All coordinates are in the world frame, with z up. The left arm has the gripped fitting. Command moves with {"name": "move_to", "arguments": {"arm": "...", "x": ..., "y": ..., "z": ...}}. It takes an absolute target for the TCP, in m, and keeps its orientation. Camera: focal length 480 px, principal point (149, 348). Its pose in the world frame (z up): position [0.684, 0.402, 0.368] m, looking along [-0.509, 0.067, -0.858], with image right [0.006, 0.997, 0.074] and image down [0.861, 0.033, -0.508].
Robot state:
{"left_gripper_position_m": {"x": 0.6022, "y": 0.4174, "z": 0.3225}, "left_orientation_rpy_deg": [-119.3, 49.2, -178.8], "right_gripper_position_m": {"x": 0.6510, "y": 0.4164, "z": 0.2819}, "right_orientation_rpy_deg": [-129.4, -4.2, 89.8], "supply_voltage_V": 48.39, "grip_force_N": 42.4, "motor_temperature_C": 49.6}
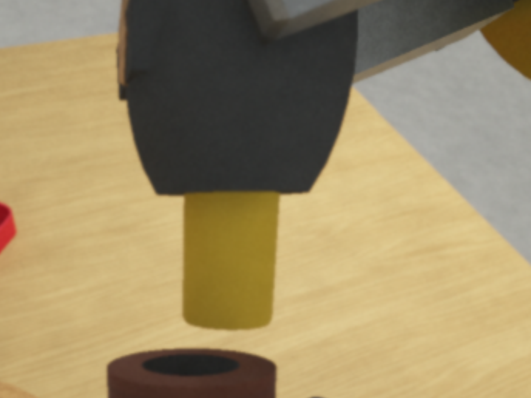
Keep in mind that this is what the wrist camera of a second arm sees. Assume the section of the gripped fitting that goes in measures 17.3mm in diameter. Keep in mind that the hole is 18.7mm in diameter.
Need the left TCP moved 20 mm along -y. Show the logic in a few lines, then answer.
Now at {"x": 0.6022, "y": 0.4174, "z": 0.3225}
Move by {"x": 0.0000, "y": -0.0200, "z": 0.0000}
x: 0.6022 + 0.0000 = 0.6022
y: 0.4174 - 0.0200 = 0.3974
z: 0.3225 + 0.0000 = 0.3225
Answer: {"name": "move_to", "arguments": {"arm": "left", "x": 0.6022, "y": 0.3974, "z": 0.3225}}
